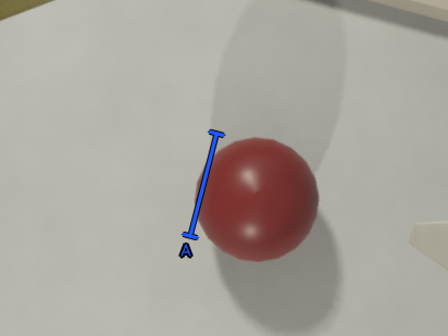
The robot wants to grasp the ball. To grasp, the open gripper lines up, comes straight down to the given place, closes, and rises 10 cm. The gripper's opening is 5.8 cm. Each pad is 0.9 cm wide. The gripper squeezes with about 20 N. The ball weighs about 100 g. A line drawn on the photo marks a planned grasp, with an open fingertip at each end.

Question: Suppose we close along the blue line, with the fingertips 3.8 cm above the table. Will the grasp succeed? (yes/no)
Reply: no
